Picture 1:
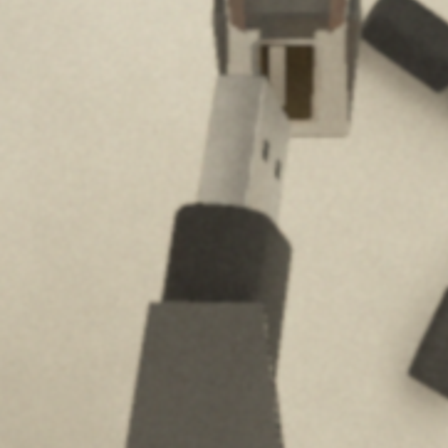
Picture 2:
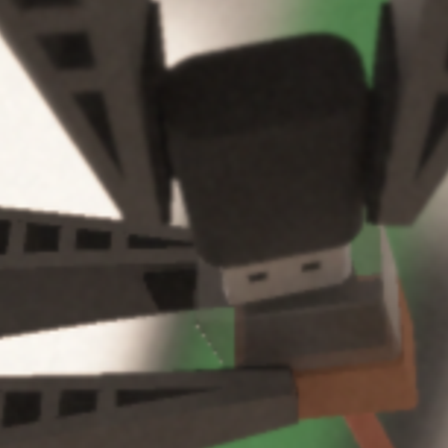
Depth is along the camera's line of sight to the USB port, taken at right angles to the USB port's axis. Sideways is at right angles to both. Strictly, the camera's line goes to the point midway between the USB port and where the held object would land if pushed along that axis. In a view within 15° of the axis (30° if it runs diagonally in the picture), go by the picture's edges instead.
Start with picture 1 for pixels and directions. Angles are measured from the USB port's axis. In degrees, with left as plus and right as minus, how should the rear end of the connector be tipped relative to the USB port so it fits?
-6.9°

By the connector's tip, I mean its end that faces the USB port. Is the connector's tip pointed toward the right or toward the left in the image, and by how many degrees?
Toward the right, 6.9°

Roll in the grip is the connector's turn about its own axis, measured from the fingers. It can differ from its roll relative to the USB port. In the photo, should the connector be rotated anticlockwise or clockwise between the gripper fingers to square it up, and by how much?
It should be rotated 11.3° clockwise between the fingers.

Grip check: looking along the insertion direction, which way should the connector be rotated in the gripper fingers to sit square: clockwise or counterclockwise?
Clockwise

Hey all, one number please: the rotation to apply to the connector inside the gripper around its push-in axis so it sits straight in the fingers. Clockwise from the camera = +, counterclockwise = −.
11.3°

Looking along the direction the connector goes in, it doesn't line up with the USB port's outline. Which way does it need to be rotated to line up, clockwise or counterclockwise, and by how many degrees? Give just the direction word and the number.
clockwise 10.2

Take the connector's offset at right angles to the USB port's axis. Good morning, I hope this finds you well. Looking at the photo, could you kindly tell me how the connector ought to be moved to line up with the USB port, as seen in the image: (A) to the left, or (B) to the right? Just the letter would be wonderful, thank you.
B

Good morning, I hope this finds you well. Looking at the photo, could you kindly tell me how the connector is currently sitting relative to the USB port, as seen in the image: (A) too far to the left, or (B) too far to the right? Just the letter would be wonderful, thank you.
A

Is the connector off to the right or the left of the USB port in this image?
The left

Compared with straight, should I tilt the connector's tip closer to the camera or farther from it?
Farther from the camera.
